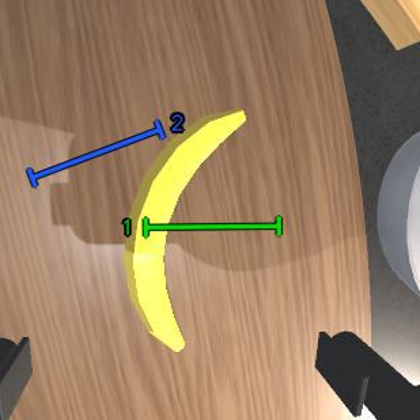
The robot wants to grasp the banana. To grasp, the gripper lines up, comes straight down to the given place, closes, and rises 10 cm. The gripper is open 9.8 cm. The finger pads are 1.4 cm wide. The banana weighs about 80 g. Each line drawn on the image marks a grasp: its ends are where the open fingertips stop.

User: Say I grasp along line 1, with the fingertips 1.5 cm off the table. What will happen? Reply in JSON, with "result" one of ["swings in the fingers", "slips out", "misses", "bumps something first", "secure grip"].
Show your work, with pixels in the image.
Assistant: Open fingertips: (145, 227) and (278, 226)
Way in: a finger hits the banana at (145, 222).
Answer: {"result": "bumps something first"}
